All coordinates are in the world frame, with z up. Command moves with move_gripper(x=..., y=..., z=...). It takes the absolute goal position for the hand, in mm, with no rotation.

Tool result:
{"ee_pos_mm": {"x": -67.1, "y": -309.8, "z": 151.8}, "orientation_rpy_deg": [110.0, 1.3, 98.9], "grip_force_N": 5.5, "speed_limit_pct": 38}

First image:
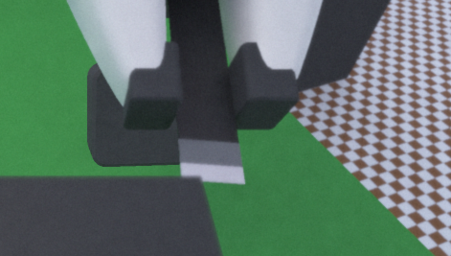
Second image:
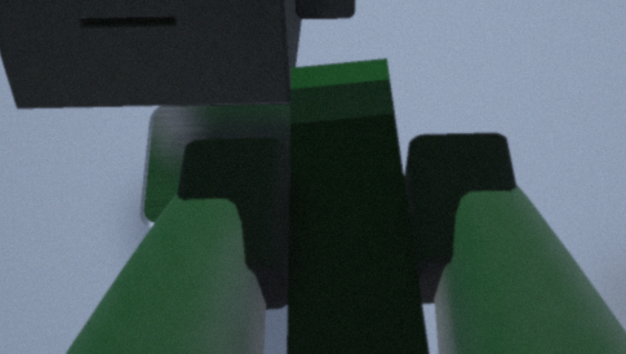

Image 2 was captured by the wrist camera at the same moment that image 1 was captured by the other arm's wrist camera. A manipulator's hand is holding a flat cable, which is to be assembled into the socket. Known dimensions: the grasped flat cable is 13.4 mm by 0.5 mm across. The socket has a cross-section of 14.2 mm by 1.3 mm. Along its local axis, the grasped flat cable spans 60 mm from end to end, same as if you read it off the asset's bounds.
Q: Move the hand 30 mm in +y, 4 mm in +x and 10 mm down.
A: move_gripper(x=-63.1, y=-279.8, z=141.8)
